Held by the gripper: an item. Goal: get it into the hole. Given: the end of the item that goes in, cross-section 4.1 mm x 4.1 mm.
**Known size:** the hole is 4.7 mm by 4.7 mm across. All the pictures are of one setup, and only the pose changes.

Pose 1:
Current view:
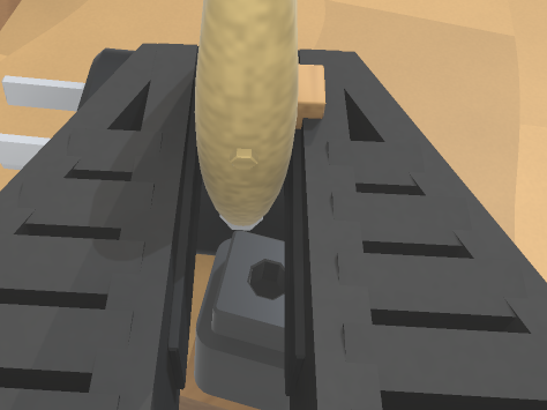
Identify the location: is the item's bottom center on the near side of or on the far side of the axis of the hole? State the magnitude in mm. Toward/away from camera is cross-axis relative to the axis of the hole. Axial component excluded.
6.3 mm to the near side
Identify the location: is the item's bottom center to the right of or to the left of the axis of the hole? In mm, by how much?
4.0 mm left
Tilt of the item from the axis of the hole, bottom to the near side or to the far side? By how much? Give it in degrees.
7° to the far side
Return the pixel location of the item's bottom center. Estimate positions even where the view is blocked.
(241, 214)
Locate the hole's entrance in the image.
(268, 279)
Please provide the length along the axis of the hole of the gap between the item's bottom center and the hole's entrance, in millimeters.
23.8

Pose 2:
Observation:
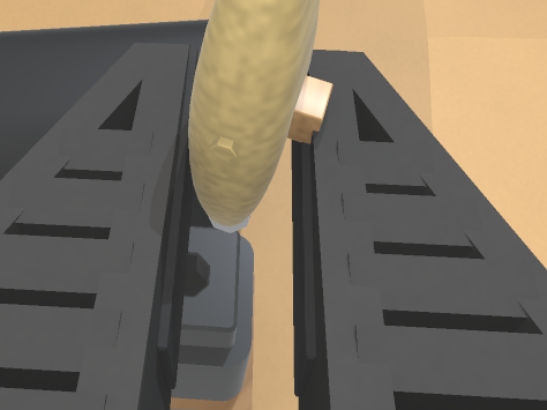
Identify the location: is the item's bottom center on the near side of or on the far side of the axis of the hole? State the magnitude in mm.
0.3 mm to the near side
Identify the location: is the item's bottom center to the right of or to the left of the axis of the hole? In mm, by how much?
4.1 mm right
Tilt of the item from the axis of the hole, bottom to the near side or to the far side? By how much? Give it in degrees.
1° to the near side
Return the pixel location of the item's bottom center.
(228, 216)
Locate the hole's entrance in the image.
(186, 274)
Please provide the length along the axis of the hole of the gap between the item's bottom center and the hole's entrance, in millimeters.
15.6

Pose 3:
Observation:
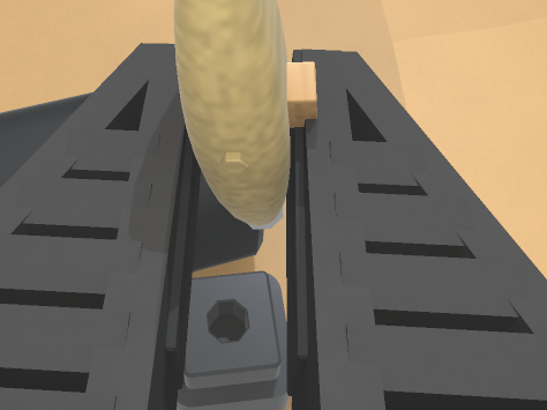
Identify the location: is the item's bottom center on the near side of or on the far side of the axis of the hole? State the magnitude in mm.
2.0 mm to the far side
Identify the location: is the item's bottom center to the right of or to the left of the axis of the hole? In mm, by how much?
3.2 mm right
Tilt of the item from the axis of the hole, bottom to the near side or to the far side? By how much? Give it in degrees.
1° to the far side
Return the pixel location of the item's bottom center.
(262, 213)
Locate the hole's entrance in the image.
(227, 320)
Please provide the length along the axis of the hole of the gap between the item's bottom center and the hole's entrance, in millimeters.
26.6

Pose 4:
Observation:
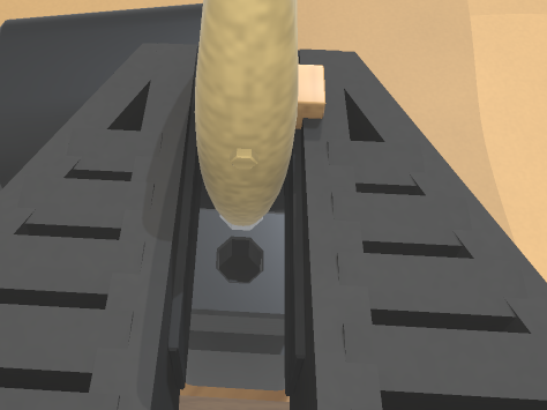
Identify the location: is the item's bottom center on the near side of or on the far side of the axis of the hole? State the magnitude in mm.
0.0 mm
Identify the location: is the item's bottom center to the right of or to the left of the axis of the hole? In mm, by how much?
0.0 mm
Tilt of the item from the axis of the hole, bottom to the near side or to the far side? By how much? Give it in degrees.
0°
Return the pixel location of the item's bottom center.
(241, 214)
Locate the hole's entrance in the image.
(239, 259)
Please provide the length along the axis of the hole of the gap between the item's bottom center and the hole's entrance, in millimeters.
11.2

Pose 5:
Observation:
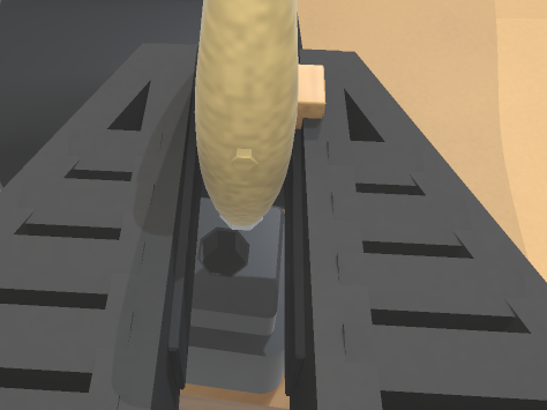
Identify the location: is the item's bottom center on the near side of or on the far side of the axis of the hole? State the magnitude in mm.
1.1 mm to the far side
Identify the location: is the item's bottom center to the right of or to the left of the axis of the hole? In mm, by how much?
1.7 mm right
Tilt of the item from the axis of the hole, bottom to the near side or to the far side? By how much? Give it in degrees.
0°
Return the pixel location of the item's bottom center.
(241, 214)
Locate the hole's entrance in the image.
(223, 251)
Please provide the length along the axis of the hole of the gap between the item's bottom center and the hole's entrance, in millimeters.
6.5

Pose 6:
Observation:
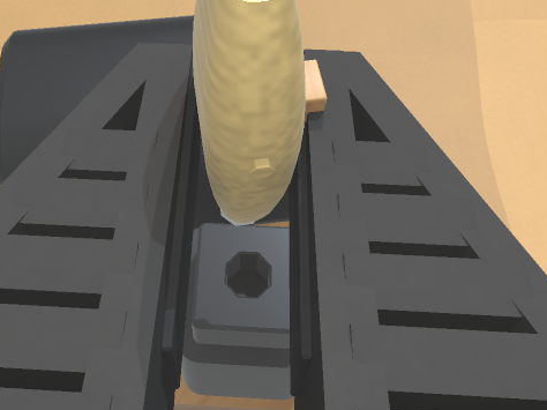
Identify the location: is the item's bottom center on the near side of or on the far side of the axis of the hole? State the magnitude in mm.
1.6 mm to the far side
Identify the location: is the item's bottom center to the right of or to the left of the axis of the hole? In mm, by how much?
1.1 mm left
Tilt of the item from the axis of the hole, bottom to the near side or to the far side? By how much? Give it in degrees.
2° to the far side
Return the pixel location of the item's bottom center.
(240, 208)
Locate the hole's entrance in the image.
(248, 274)
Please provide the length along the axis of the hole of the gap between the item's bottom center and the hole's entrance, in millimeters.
13.0

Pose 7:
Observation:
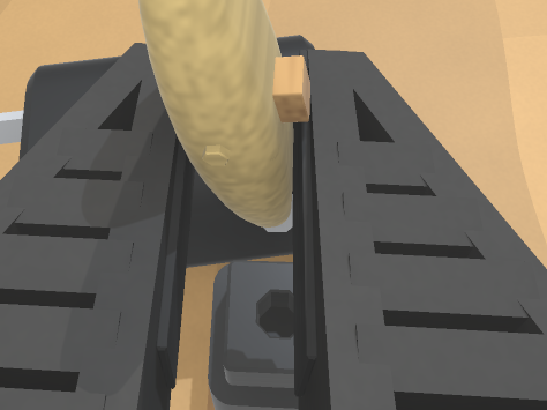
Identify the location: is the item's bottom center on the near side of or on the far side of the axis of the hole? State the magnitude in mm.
4.0 mm to the far side
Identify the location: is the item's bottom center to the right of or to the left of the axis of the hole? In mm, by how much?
0.2 mm left
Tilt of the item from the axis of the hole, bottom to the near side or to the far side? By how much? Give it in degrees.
1° to the near side
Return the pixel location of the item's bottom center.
(280, 216)
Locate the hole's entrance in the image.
(279, 313)
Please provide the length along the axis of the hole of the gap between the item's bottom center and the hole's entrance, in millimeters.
15.2

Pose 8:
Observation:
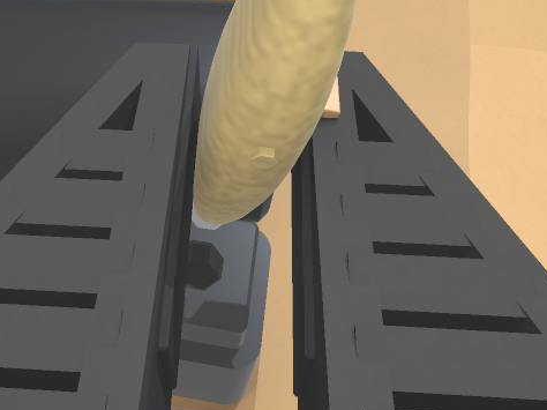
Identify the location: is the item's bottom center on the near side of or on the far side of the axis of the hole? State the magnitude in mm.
1.4 mm to the far side
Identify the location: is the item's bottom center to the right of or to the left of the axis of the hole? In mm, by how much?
0.2 mm right
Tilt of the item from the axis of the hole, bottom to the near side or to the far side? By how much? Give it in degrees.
1° to the near side
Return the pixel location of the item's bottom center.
(205, 213)
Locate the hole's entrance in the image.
(198, 264)
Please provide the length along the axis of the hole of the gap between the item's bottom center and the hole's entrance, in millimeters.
9.3
